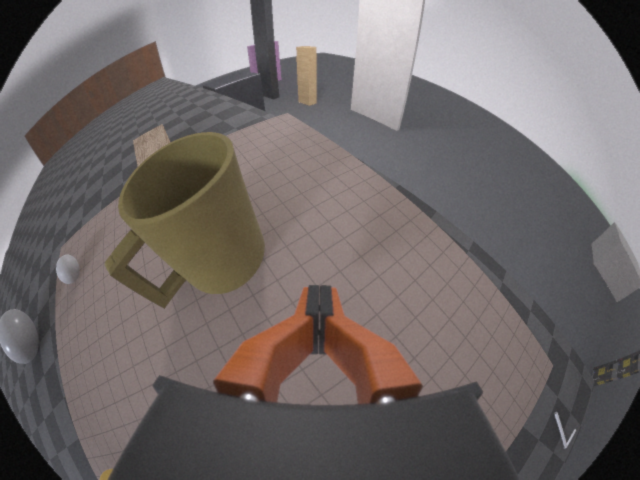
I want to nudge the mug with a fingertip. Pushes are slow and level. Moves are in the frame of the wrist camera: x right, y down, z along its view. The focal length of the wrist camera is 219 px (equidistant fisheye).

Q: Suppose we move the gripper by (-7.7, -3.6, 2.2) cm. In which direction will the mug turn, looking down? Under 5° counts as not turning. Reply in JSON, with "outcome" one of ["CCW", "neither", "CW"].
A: {"outcome": "neither"}
